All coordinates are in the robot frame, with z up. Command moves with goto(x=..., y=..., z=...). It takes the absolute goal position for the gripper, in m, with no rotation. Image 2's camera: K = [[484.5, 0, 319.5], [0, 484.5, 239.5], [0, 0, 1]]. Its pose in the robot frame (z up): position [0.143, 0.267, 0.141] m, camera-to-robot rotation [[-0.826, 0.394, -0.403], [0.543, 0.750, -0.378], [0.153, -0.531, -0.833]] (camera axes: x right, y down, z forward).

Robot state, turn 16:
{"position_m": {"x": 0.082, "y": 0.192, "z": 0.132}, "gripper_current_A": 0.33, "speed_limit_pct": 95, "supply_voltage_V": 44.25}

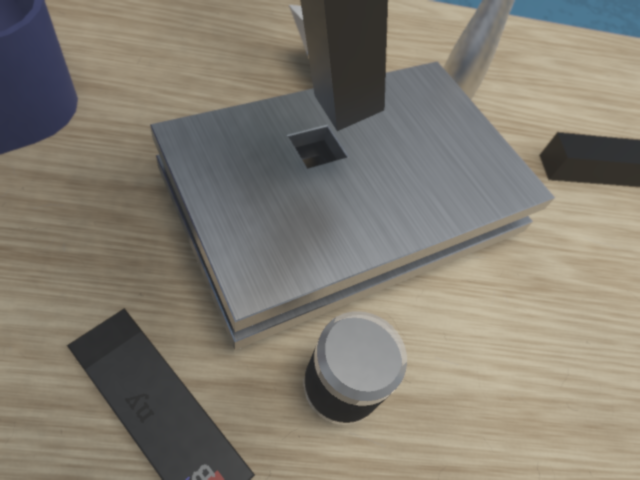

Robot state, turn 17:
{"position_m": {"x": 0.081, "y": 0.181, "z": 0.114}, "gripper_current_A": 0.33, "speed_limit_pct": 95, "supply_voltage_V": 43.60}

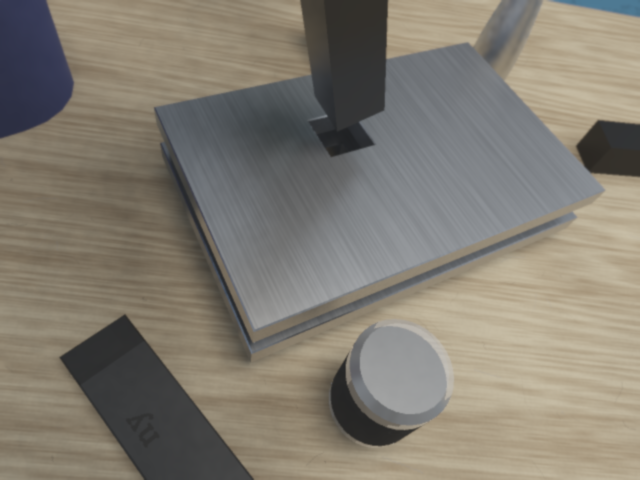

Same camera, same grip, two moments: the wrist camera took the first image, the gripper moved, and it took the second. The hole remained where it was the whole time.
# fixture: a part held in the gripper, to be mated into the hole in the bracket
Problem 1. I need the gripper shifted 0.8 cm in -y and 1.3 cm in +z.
goto(x=0.081, y=0.173, z=0.127)

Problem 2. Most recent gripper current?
0.33 A

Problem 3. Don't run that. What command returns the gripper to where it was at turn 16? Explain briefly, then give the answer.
Now at {"x": 0.081, "y": 0.181, "z": 0.114}
Move by {"x": 0.001, "y": 0.011, "z": 0.018}
x: 0.081 + 0.001 = 0.082
y: 0.181 + 0.011 = 0.192
z: 0.114 + 0.018 = 0.132
=> goto(x=0.082, y=0.192, z=0.132)

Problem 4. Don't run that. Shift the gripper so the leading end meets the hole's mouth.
goto(x=0.081, y=0.181, z=0.102)
